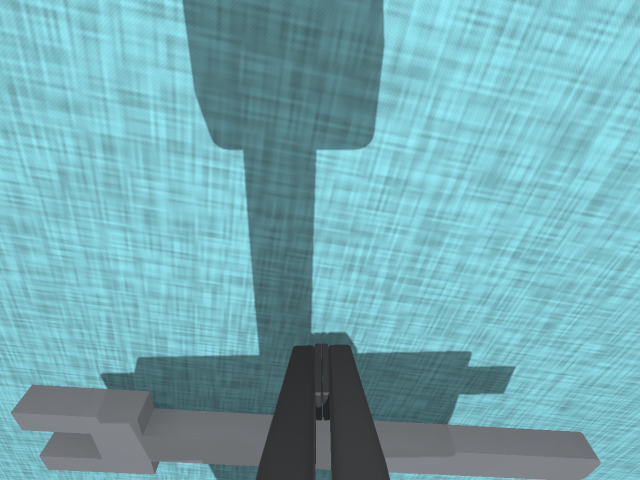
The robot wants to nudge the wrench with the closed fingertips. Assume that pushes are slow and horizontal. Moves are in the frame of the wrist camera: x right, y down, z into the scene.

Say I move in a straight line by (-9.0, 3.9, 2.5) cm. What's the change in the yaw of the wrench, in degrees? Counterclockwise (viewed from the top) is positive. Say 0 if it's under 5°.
14
